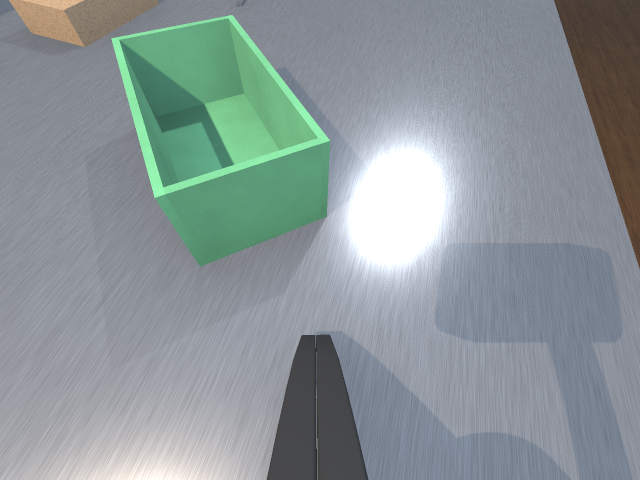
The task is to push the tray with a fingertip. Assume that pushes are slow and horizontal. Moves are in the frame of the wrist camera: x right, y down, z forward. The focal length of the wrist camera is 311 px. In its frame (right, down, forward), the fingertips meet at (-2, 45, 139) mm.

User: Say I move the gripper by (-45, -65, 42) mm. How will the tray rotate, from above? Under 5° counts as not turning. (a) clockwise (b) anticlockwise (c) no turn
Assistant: c

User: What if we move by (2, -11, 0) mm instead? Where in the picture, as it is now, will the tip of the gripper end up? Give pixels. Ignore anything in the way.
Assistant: (320, 316)

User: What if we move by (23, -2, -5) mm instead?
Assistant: (369, 338)

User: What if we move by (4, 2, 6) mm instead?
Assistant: (324, 339)
